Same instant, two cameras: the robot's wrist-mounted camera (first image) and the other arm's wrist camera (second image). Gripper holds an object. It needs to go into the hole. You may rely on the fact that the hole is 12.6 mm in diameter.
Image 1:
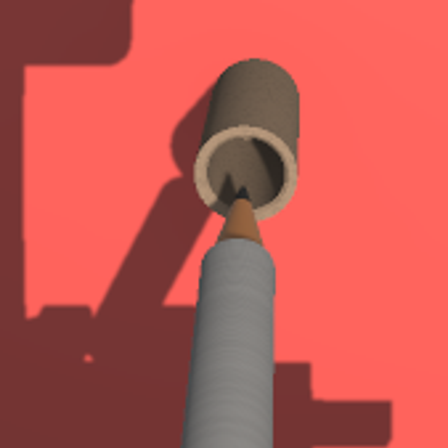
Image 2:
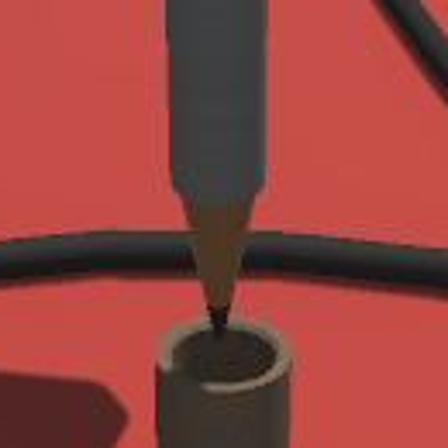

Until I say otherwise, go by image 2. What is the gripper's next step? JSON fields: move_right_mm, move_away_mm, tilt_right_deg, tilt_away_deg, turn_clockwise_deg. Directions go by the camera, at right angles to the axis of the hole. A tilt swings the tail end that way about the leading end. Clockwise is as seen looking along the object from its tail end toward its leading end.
{"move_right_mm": 0.5, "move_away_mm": 1.1, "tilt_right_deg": 0, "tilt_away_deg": 7, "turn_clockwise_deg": 0}
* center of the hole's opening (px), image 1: (245, 175)
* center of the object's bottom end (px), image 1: (243, 189)
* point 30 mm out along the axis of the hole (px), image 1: (234, 258)
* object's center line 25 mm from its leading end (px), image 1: (237, 278)
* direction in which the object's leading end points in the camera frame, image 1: [0.00, -0.56, 0.83]
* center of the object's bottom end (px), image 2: (218, 337)
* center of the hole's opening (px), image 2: (223, 351)
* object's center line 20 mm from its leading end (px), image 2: (218, 200)
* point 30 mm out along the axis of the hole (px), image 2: (224, 126)
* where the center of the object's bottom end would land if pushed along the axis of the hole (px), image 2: (218, 357)
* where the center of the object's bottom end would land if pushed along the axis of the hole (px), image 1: (244, 182)
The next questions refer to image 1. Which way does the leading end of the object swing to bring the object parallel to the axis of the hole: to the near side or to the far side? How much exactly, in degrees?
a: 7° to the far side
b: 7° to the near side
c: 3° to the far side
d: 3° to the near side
a
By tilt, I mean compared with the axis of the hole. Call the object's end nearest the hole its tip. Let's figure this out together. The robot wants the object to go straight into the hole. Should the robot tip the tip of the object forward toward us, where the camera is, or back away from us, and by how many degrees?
Back away from us, 7 degrees.
